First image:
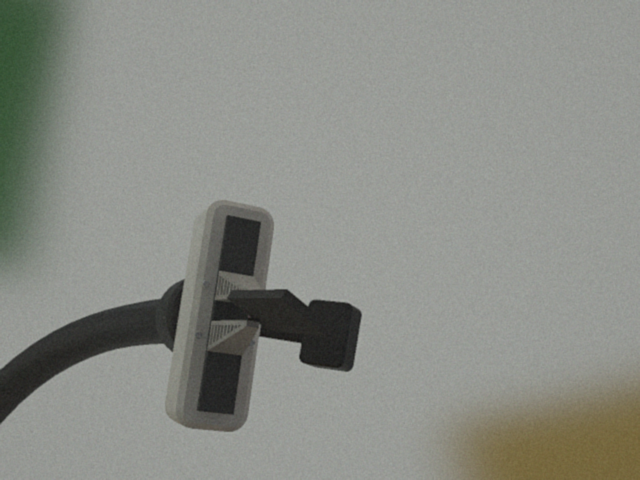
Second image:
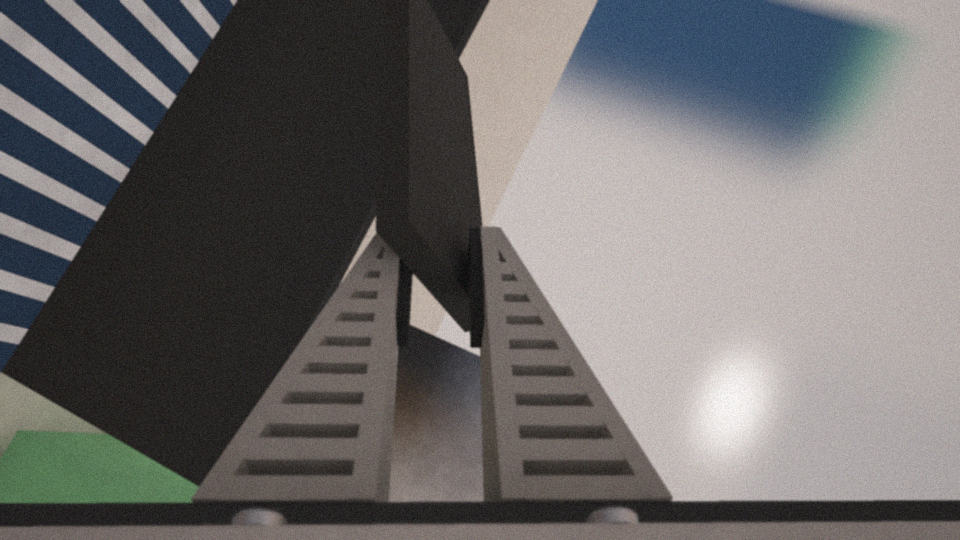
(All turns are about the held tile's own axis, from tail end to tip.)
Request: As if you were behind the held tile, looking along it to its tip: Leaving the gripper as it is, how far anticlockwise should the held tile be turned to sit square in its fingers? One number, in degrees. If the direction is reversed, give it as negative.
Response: -27.3
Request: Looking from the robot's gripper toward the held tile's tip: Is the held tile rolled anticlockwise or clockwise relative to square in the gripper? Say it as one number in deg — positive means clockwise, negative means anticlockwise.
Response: -27.3
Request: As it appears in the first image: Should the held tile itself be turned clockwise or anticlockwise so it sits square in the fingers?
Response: Anticlockwise
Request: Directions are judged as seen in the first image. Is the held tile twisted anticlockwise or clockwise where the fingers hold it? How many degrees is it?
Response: 27.3° clockwise
